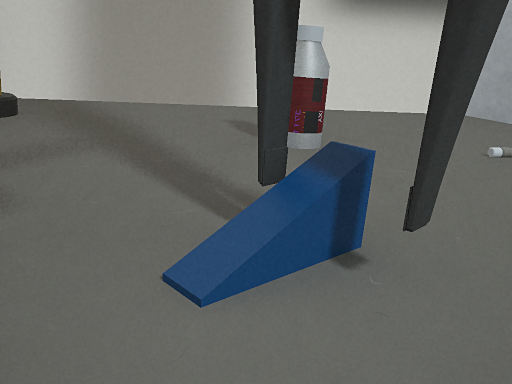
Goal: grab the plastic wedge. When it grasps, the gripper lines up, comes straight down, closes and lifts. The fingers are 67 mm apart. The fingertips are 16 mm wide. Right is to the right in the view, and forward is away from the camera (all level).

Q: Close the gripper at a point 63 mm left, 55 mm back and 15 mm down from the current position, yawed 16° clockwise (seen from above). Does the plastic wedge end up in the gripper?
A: No
